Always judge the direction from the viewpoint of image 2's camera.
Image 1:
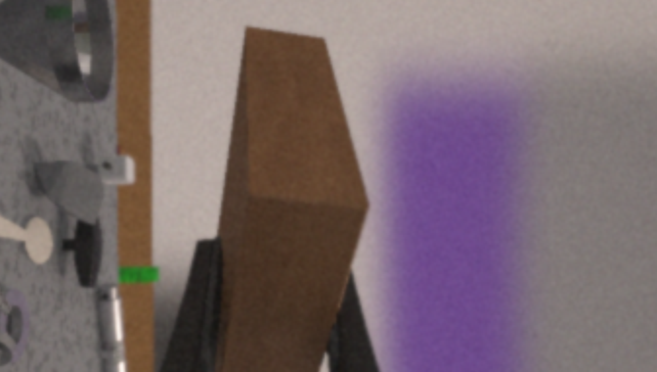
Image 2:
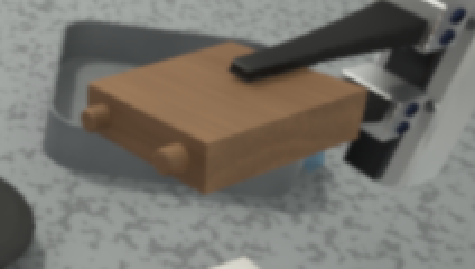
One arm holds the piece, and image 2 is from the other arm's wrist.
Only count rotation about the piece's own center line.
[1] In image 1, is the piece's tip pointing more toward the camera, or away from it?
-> away

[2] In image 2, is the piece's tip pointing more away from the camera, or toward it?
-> toward

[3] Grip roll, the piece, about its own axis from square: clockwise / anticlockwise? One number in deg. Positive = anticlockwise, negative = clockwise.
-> 11
